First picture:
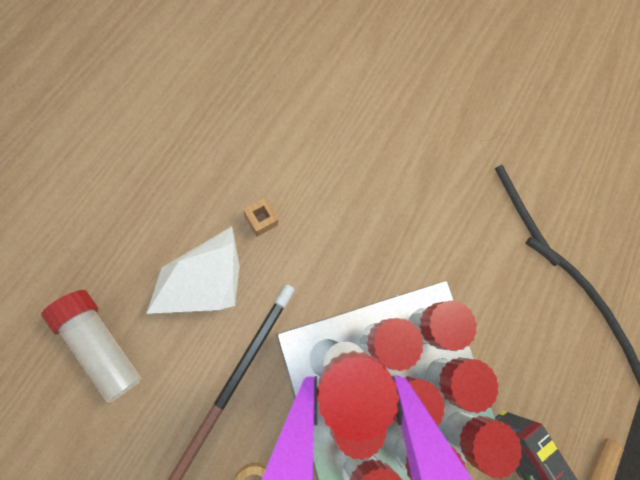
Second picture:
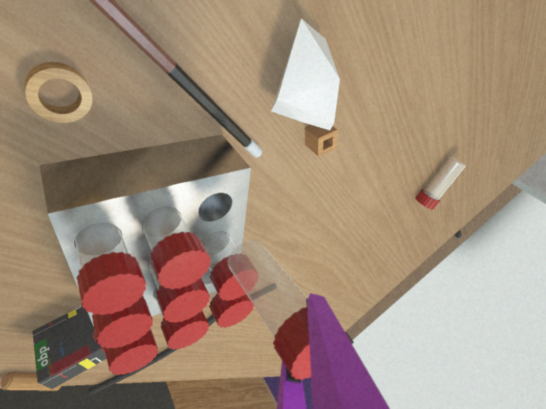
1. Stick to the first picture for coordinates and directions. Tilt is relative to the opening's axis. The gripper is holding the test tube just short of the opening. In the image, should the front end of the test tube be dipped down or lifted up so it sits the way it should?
down
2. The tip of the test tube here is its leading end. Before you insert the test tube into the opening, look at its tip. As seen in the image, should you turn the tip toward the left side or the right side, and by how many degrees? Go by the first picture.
The left side, 9 degrees
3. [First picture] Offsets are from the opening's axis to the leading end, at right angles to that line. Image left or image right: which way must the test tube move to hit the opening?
Image left
